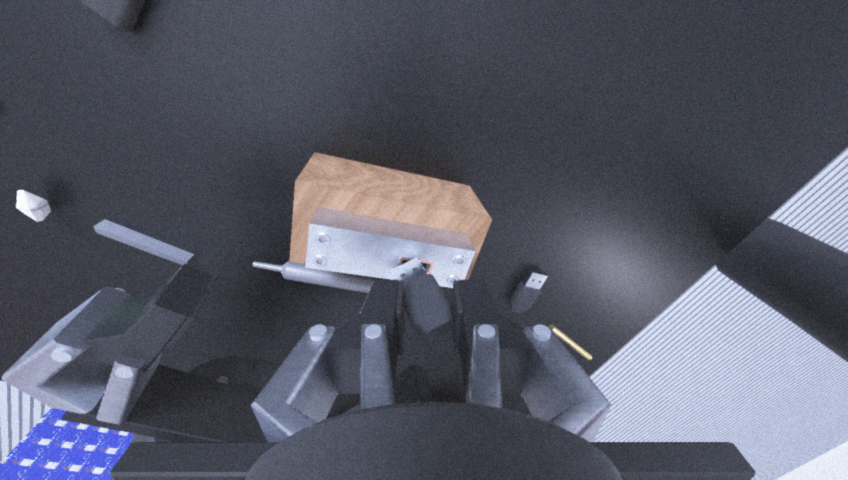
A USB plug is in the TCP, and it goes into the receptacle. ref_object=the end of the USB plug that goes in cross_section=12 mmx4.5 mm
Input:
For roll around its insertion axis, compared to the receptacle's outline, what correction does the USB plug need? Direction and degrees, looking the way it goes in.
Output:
Clockwise 30.9°
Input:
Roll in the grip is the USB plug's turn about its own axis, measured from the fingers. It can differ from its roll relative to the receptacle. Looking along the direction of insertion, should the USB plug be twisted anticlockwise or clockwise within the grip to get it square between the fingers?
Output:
clockwise
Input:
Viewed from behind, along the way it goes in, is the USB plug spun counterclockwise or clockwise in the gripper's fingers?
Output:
counterclockwise
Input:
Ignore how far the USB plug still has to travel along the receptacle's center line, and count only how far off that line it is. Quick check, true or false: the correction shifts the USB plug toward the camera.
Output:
False
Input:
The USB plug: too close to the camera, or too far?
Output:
Too close
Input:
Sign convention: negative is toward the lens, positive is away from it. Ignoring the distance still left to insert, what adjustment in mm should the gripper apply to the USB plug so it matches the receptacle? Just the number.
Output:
1.8
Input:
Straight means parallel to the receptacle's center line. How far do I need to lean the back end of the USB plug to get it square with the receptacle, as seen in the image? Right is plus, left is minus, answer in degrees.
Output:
-16.0°
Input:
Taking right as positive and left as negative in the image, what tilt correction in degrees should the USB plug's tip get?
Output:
16.0°
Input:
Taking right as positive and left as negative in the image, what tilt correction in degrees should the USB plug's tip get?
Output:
16.0°
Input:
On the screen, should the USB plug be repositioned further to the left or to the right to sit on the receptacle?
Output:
It should be repositioned further to the right.
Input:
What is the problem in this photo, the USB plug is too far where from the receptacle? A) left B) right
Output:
A
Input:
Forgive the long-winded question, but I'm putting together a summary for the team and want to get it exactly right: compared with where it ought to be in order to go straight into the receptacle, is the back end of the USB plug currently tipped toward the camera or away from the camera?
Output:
Away
